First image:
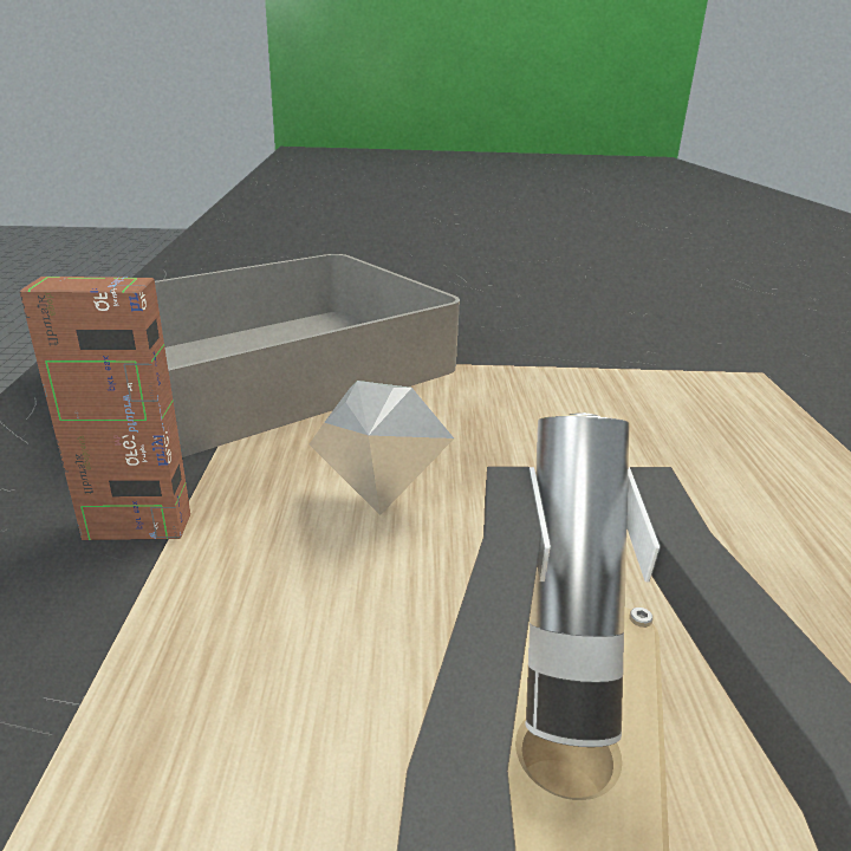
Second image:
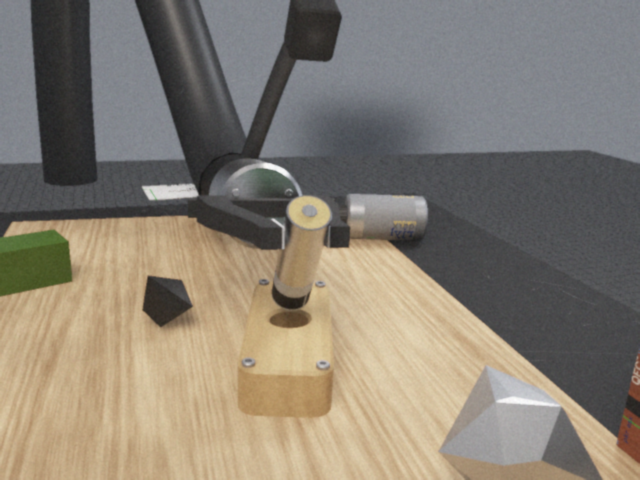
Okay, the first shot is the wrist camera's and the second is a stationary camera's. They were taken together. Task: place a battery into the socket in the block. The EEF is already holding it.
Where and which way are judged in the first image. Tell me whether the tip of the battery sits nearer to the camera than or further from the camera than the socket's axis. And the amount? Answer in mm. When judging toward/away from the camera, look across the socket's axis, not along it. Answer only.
4 mm nearer
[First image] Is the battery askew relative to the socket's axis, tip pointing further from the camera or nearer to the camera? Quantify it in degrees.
33° nearer
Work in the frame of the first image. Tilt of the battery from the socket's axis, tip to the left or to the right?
Right
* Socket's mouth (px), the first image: (568, 750)
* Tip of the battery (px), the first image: (572, 731)
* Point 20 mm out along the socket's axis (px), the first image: (579, 690)
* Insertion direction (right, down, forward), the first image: [-0.03, 0.89, 0.46]
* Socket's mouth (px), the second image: (289, 317)
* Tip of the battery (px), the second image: (290, 294)
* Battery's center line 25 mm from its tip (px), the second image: (296, 268)
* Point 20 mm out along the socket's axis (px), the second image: (290, 283)
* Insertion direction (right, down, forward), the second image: [-0.05, 0.94, 0.32]
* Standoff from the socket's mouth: 12 mm
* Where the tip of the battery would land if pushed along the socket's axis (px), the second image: (289, 314)
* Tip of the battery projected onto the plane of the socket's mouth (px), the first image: (565, 765)
